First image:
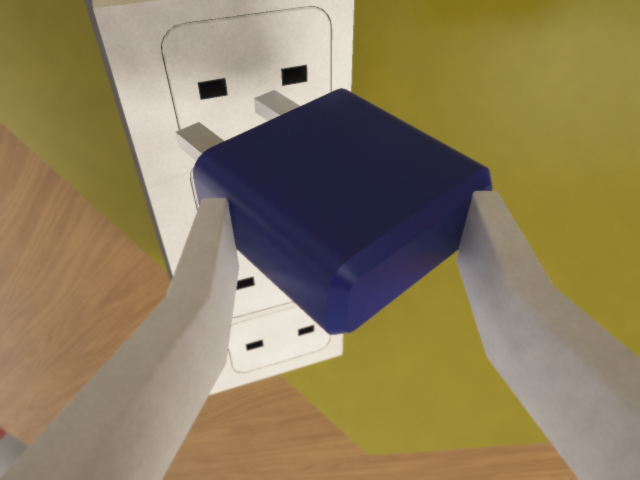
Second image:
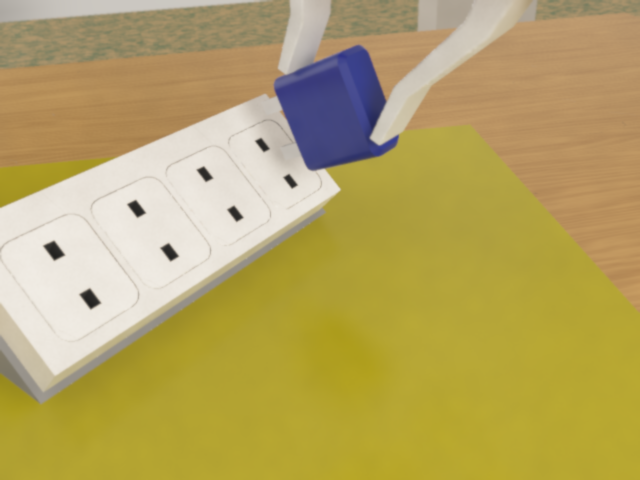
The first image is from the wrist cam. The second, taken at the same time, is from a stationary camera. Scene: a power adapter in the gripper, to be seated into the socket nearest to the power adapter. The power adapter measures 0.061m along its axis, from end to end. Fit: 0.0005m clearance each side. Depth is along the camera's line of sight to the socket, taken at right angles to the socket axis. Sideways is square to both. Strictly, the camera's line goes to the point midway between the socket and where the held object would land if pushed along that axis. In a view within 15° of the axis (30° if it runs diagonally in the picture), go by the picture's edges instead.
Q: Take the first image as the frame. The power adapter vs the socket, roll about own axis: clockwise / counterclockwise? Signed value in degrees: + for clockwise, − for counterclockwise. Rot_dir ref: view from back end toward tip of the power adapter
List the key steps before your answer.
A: Across its tip, its midline runs from x=175, y=138 to x=273, y=96
Matched to the socket, that would run from x=175, y=138 to x=273, y=96
So it's rolled about 0°
Answer: 0
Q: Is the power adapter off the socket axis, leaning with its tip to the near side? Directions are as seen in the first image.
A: yes
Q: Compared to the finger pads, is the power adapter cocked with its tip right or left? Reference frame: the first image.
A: left
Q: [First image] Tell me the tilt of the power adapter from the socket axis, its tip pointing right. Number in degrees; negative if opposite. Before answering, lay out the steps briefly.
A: Tip at x=227, y=116
50 mm back along its center line: x=378, y=223
If it were straight, that would be at x=286, y=254
The difference has a component of 98.3 px right
At about 5.47 px/mm, that's 98.3 / 5.47 = 18.0 mm
Its back end leans asin(18.0 / 50) = 21° that way, so its tip points left
Answer: -21
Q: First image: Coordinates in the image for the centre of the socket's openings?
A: x=254, y=82
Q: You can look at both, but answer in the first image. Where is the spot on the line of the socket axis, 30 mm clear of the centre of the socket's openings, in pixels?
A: x=287, y=141
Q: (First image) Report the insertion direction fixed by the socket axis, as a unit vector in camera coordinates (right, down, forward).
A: [-0.33, -0.65, 0.69]
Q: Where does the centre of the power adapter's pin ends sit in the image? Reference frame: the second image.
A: x=275, y=130
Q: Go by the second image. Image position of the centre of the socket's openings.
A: x=276, y=163
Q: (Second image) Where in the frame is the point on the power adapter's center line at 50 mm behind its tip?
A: x=353, y=106
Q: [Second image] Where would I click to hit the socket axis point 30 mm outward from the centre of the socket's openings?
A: x=307, y=127
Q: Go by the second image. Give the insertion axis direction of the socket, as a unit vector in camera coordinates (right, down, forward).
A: [-0.50, 0.43, 0.75]
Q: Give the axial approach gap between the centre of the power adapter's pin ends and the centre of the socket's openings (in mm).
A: 13.8 mm
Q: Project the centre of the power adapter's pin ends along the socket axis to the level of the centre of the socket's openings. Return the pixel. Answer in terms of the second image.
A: x=262, y=146
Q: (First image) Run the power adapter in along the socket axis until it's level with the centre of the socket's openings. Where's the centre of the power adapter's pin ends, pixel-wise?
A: x=216, y=90
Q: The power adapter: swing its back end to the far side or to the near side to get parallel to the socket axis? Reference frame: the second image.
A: far side
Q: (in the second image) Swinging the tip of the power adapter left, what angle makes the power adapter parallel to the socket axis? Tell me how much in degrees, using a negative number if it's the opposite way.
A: -21
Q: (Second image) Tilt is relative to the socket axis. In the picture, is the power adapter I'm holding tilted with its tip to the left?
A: Yes
